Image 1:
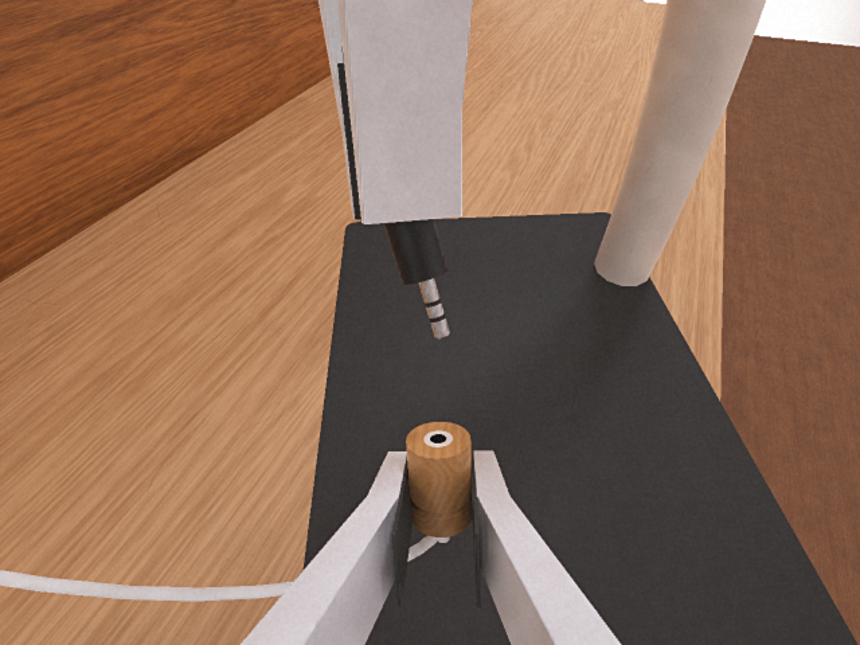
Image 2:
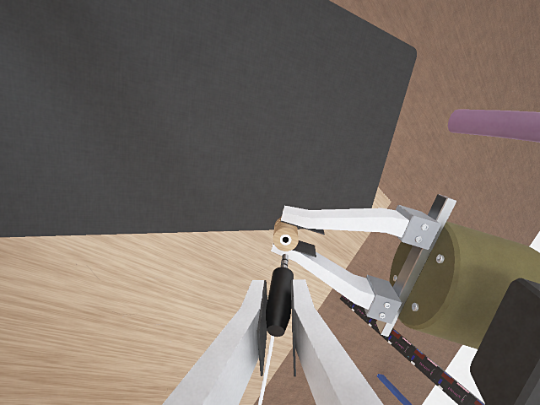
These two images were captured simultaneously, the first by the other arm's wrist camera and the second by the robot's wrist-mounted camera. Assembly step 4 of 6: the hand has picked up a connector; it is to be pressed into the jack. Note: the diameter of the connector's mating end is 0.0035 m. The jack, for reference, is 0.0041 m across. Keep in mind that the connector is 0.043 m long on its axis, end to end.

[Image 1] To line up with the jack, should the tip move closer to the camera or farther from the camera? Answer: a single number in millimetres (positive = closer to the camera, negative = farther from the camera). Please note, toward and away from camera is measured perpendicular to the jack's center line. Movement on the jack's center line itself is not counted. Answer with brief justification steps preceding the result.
Image 1: tip at (442, 337), jack at (438, 438)
Image 2: tip at (285, 255), jack at (285, 239)
Let g be the gap along the axis, d the offset away from image 1's camera, and s the offset to the right in image 1
s ≈ 2.1 mm
In image 1 it looks 21.6 mm out along the axis: 0.84 g + 0.55 d - 0.01 s = 21.6
In image 2 it looks 0.0 mm across the axis (right is positive): -0.97 d + 0.23 s = 0.0
Solving: g = 25.4 mm, d = 0.5 mm
=> 0.5
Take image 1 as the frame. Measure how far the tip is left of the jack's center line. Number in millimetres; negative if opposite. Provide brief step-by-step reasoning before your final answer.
Tip at (442, 337), jack at (438, 438)
Gap along the axis ≈ 25.6 mm
Pushed straight in, it lands at (447, 437)
Its miss has a component of 9.0 px right
Scale that way ≈ 4.17 px/mm
Offset = 9.0 / 4.17 = 2.2 mm
=> -2.2
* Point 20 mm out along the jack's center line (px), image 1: (434, 361)
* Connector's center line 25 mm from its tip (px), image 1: (409, 225)
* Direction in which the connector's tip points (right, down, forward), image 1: [0.28, 0.92, 0.28]
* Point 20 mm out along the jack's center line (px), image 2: (285, 254)
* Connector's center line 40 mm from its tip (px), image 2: (276, 324)
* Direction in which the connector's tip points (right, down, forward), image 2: [0.13, -0.47, 0.87]
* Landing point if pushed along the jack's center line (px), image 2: (285, 236)
